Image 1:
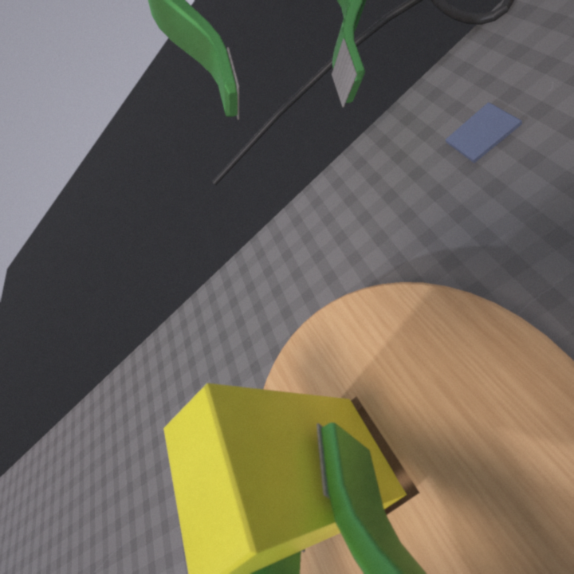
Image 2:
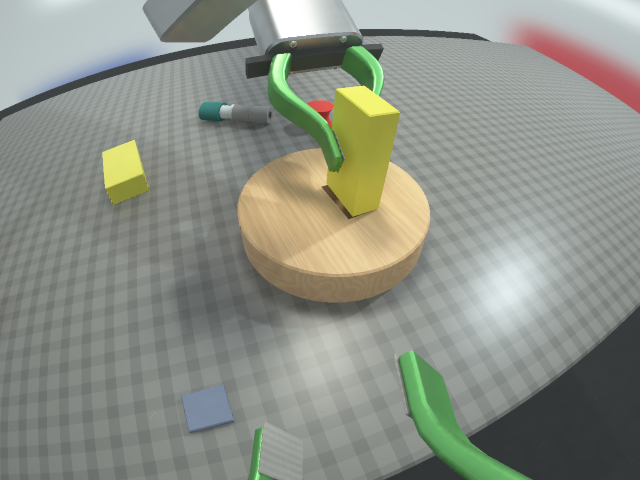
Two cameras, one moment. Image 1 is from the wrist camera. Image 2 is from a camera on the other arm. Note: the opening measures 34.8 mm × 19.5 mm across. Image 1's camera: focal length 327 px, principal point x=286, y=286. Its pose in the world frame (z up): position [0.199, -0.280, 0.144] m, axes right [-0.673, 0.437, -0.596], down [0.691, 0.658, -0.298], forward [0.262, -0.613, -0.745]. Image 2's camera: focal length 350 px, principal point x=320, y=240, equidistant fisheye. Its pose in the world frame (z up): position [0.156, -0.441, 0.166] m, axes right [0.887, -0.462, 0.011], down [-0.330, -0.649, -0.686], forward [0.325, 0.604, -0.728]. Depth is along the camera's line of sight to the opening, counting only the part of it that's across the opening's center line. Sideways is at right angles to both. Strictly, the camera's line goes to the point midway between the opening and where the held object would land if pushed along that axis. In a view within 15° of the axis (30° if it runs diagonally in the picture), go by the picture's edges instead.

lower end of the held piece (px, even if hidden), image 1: x=356, y=456
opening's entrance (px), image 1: x=364, y=455
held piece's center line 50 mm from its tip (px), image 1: x=256, y=470
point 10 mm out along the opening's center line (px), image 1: x=351, y=458
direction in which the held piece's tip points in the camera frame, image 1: [0.64, 0.30, 0.71]
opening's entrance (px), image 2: x=347, y=197
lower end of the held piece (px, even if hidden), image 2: x=351, y=196
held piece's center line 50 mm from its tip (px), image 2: x=362, y=126
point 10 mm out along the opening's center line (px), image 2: x=348, y=185
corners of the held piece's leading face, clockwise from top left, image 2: x=327, y=184, x=350, y=178, x=376, y=209, x=352, y=216
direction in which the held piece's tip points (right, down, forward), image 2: [-0.06, 0.67, 0.74]
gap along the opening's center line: 1.1 mm
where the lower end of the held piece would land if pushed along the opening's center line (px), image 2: x=351, y=197
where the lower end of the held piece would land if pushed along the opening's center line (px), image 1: x=358, y=456

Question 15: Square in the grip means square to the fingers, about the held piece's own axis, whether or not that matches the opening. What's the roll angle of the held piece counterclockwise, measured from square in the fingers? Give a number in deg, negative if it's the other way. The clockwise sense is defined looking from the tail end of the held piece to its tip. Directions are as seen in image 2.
+7

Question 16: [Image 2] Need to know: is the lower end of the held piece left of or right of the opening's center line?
right

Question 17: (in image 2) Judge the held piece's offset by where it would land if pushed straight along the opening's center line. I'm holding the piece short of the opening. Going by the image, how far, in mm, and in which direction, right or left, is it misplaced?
2.3 mm, right

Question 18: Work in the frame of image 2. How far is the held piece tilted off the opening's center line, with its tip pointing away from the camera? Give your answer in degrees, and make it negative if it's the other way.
+1

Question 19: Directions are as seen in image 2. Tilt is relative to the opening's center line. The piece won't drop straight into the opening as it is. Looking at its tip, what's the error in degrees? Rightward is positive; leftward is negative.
-3°

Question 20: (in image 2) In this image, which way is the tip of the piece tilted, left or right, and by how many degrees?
Left, 3 degrees
